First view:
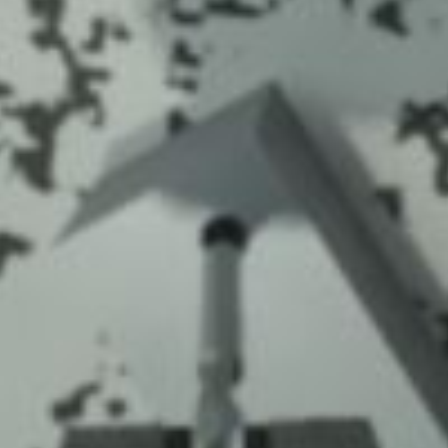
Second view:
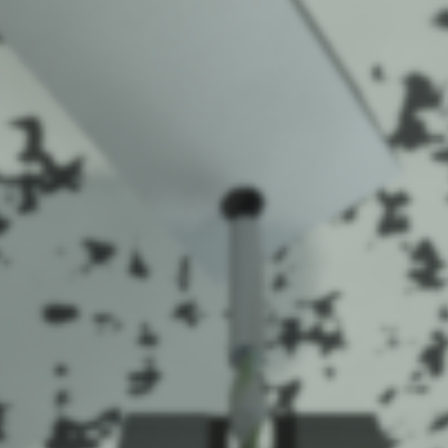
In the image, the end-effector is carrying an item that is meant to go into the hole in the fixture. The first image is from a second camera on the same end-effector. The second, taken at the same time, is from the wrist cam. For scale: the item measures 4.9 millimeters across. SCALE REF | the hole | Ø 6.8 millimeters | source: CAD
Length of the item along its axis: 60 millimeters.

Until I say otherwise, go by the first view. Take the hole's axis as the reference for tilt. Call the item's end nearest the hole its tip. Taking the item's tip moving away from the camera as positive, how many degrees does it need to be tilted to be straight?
-3.9°

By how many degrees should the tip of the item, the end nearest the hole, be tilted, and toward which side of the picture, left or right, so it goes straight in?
7.7° to the right

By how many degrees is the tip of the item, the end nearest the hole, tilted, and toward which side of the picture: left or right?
7.7° to the left

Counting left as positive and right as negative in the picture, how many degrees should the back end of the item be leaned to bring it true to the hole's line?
7.7°
